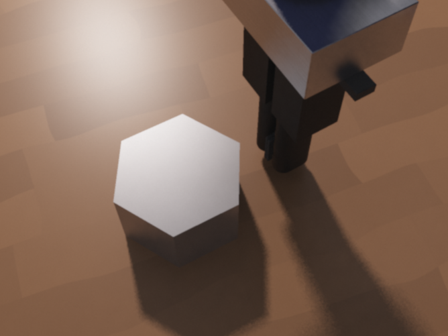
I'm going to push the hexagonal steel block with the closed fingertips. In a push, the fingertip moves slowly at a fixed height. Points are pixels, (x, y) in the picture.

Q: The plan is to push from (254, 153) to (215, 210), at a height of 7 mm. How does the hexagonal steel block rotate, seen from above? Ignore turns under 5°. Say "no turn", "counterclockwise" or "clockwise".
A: clockwise
